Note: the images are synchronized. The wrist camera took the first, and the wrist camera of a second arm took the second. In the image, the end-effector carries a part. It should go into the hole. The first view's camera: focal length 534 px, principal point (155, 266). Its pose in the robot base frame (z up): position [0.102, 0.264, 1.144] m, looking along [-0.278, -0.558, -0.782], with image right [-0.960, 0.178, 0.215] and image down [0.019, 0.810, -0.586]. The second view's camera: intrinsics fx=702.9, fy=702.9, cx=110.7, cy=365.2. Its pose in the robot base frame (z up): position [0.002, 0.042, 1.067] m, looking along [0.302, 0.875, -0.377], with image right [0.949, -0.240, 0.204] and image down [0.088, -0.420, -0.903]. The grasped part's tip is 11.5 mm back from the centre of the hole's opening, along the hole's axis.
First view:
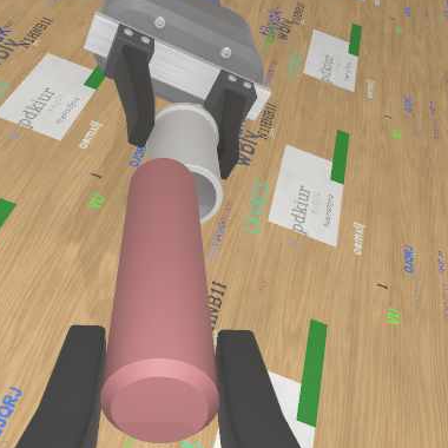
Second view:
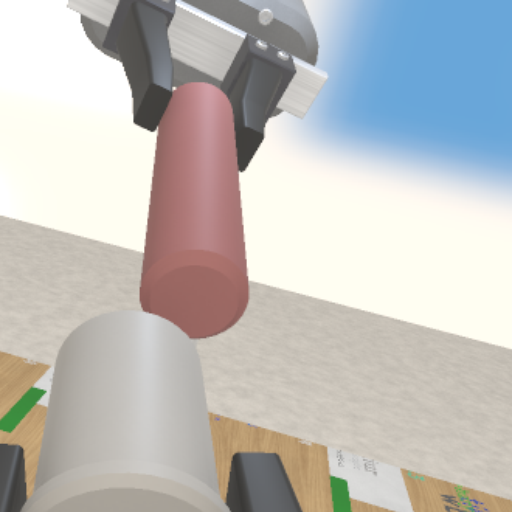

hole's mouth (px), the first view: (184, 198)
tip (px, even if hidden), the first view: (162, 186)
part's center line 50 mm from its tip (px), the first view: (161, 281)
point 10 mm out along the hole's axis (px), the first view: (185, 216)
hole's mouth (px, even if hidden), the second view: (127, 373)
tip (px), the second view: (193, 302)
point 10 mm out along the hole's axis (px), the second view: (128, 343)
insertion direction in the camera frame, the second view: [-0.03, 0.55, -0.84]
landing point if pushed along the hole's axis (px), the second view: (198, 335)
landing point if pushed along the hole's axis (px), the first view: (162, 166)

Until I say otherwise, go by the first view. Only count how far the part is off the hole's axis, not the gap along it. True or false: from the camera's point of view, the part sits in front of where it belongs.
True

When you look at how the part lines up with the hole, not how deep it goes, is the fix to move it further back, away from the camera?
Yes

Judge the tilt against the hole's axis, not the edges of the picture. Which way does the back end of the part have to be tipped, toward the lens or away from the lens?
Away from the lens
